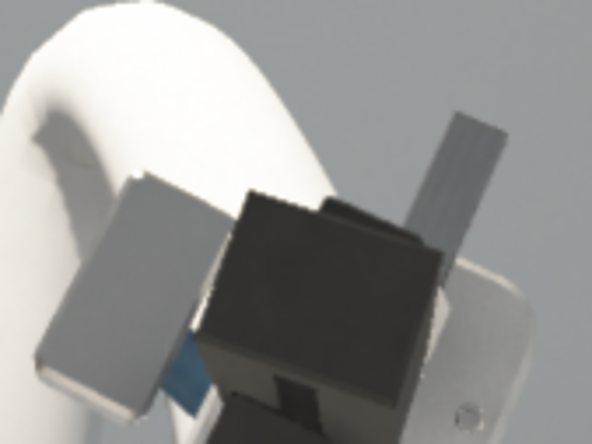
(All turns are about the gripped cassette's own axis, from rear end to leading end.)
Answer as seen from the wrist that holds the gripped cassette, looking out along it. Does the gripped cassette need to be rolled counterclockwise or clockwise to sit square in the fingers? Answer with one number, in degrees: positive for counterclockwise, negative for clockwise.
+6
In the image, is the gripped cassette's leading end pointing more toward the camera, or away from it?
toward
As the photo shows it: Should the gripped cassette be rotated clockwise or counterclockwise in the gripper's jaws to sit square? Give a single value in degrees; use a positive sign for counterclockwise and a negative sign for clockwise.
-6
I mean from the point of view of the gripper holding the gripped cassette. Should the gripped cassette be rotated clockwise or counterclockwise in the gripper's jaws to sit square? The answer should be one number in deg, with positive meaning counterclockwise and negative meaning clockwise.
+6
